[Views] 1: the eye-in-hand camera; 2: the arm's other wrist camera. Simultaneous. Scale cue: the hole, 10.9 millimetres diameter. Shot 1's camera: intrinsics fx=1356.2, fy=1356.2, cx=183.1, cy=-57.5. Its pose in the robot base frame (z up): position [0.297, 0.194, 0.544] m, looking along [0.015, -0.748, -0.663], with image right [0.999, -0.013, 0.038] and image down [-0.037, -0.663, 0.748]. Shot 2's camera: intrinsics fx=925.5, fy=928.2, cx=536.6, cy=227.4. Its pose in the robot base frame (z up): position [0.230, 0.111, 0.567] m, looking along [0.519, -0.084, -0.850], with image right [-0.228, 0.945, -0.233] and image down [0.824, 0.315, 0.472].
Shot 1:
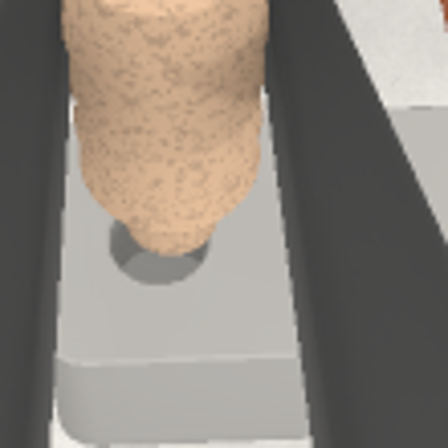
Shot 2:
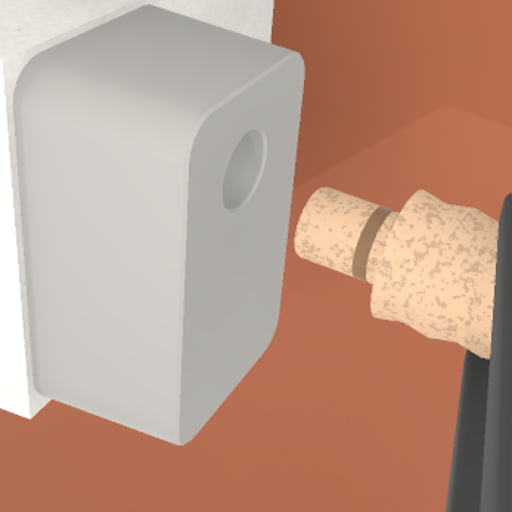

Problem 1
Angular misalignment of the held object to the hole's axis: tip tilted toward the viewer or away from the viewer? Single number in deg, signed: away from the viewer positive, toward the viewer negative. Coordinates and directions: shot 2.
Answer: +2

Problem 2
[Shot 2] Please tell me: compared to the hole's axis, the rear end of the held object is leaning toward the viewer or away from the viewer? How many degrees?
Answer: 2° toward

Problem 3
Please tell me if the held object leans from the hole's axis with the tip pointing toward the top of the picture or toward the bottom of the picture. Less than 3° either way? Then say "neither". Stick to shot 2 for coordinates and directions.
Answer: neither

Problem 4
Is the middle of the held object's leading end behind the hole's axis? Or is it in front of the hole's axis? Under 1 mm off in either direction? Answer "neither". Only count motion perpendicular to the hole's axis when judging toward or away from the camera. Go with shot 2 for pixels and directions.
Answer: in front

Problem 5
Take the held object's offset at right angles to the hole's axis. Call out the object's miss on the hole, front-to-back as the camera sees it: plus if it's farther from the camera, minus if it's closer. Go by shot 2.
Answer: -2.3 mm

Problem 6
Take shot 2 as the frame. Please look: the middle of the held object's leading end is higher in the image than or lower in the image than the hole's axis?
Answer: lower

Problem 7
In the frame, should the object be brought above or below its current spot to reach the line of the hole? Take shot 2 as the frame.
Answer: Above

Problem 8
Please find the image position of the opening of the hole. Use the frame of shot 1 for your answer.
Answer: [158, 236]

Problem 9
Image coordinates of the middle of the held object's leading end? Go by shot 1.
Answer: [171, 213]

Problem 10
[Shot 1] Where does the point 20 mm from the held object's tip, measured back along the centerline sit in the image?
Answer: [168, 105]

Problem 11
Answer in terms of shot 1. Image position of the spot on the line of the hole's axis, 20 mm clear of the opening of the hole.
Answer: [153, 134]

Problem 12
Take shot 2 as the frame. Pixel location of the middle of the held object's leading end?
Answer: [312, 221]

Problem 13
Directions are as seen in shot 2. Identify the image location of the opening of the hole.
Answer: [245, 170]

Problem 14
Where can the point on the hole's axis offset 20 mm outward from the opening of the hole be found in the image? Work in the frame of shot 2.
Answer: [388, 218]

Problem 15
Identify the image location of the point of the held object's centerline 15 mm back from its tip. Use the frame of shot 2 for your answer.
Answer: [421, 261]

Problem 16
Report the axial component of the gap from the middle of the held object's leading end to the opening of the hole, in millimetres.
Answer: 11.4

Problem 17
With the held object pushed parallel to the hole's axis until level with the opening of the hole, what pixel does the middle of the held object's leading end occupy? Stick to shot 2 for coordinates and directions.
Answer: [229, 193]

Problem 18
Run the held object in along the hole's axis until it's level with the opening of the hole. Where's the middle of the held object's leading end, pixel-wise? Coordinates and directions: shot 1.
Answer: [173, 268]

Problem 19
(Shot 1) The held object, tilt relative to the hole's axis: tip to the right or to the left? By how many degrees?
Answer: 0°
